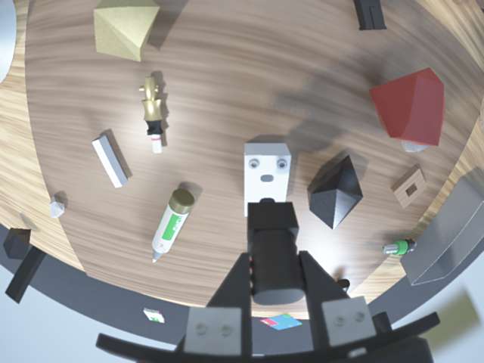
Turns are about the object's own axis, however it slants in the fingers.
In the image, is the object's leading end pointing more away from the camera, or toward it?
away

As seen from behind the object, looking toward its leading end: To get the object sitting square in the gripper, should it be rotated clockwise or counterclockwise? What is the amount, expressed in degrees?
0°
